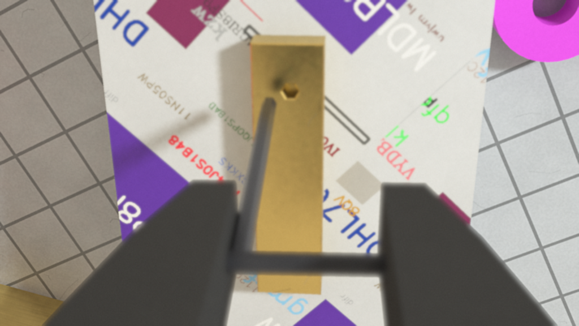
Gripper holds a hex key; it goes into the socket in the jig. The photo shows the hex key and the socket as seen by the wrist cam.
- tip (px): (269, 103)
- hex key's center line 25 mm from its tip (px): (259, 151)
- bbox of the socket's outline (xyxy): [282, 84, 298, 98]
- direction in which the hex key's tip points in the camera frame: [0.05, -0.45, 0.89]
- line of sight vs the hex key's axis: 23°
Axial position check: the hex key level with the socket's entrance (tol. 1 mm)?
no
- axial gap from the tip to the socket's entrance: 6.4 mm
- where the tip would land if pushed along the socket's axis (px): (272, 94)
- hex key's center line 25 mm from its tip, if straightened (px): (255, 145)
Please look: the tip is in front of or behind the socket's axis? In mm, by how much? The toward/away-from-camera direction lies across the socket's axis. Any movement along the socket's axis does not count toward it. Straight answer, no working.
1.8 mm behind
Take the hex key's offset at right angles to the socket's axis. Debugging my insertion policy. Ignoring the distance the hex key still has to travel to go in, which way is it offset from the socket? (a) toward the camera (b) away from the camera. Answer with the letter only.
b
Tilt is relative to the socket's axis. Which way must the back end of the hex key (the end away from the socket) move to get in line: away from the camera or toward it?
Toward it
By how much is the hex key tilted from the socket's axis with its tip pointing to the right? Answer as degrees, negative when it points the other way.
-3
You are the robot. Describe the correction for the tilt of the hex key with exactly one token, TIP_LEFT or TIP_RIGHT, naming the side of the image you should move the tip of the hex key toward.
TIP_RIGHT
